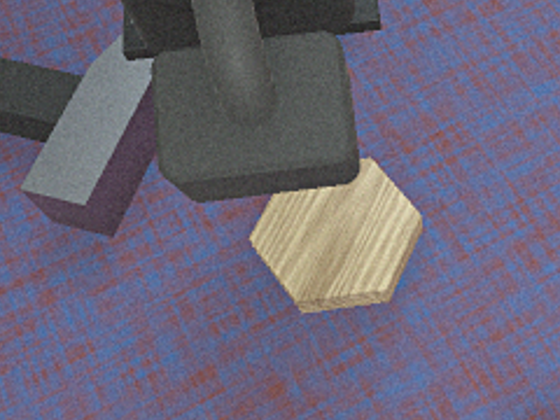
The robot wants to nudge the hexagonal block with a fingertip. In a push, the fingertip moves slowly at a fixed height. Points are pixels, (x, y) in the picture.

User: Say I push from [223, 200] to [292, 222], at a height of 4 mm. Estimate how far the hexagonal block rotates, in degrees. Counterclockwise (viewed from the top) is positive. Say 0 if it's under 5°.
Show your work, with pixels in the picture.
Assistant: In the picture, it goes mostly right.
The center of mass is at [337, 233].
The push's line passes through the center of mass.
Pushing right, through the center of mass, slides it with almost no turn.
Answer: 0
